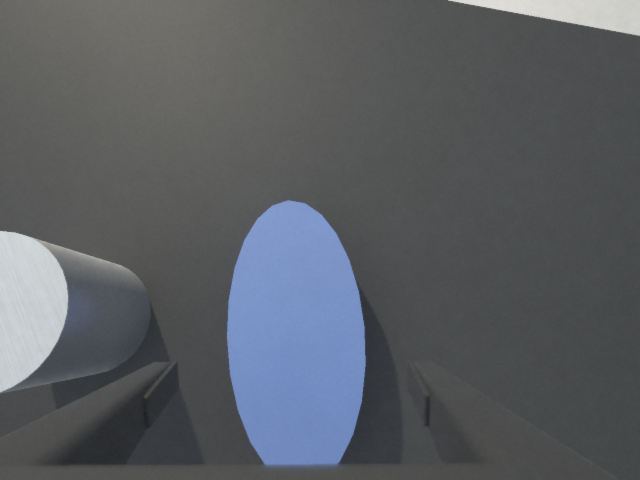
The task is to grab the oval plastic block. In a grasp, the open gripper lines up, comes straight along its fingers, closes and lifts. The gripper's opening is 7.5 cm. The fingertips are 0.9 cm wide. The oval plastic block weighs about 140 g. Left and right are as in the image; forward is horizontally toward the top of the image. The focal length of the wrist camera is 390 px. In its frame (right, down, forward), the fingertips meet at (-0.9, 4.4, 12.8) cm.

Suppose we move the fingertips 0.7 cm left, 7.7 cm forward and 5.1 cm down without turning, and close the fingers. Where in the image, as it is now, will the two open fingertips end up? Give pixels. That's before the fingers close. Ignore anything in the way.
(213, 201) and (363, 200)

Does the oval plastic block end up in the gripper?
No.

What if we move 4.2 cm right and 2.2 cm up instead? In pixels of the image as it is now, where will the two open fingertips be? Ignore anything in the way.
(302, 383) and (575, 382)

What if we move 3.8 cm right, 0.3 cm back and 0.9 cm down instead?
(296, 380) and (510, 378)

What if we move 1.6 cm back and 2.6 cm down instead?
(199, 410) and (394, 409)
